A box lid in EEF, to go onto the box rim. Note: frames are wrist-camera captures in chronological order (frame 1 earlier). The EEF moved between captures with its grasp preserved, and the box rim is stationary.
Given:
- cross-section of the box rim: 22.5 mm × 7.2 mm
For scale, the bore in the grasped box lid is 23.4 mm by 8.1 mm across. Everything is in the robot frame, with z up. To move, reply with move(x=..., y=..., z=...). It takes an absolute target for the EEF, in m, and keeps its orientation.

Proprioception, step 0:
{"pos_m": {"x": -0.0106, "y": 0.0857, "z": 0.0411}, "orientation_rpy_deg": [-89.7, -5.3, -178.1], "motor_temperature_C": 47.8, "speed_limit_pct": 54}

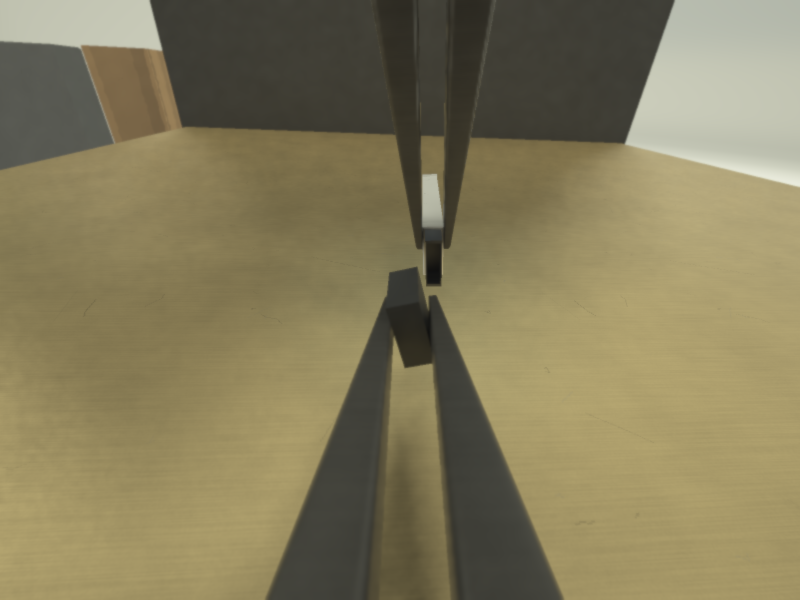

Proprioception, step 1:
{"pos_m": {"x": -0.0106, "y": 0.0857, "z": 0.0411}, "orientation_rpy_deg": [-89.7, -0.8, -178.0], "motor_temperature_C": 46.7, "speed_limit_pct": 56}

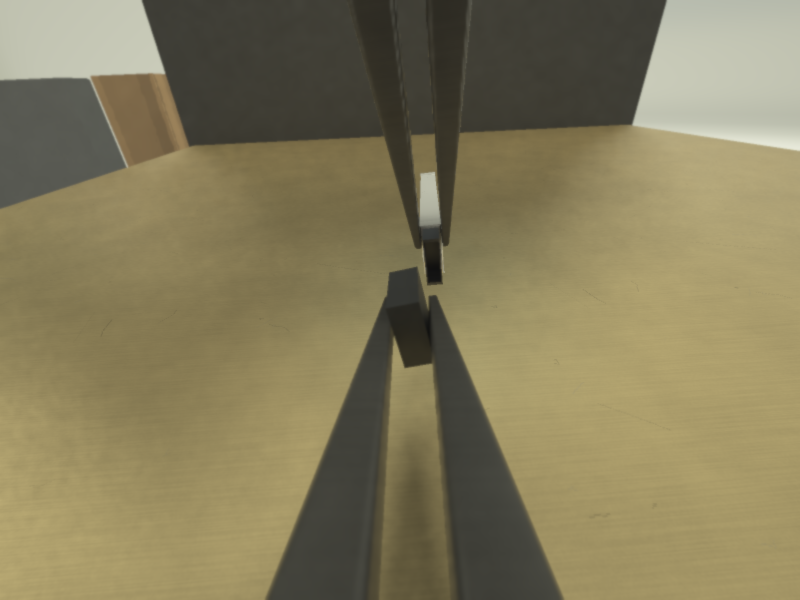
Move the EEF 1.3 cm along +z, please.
move(x=-0.0106, y=0.0857, z=0.0541)
